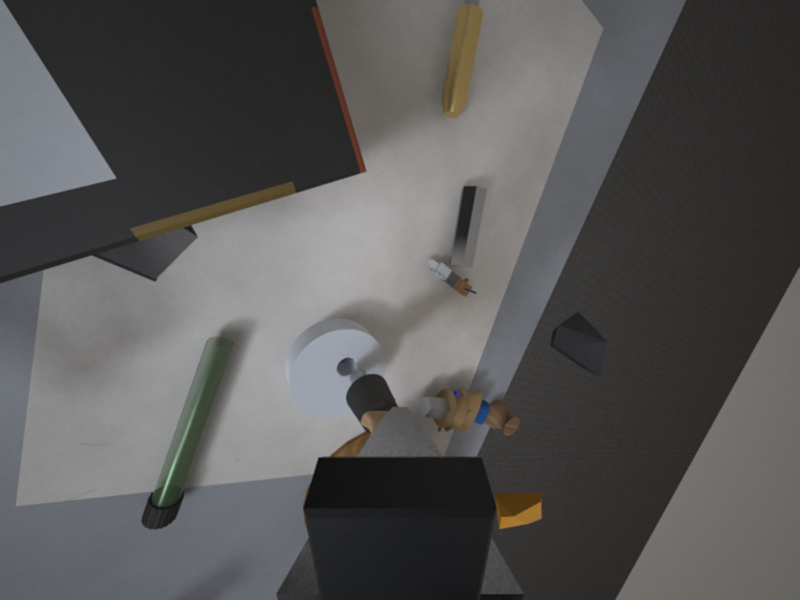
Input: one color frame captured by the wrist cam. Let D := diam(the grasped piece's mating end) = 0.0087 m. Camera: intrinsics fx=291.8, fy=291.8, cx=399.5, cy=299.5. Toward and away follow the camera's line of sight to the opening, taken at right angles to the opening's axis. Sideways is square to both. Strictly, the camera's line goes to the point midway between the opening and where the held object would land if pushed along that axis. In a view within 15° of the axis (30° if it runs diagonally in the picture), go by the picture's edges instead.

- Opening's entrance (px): (347, 367)
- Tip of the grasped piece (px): (357, 375)
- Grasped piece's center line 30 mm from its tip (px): (380, 416)
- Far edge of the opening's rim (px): (351, 373)
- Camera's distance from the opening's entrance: 15.2 cm
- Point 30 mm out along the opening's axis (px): (367, 401)
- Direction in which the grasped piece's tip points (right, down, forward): [-0.44, -0.34, 0.83]
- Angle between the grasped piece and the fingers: 26°
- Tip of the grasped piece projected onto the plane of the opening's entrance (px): (354, 371)
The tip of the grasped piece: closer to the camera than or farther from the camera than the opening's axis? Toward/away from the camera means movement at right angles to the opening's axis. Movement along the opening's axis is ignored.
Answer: Farther
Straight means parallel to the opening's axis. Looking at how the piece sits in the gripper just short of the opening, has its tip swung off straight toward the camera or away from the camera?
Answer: Its tip has swung 4° toward the camera.
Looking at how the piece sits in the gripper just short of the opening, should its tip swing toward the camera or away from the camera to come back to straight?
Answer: Its tip should swing 4° away from the camera.
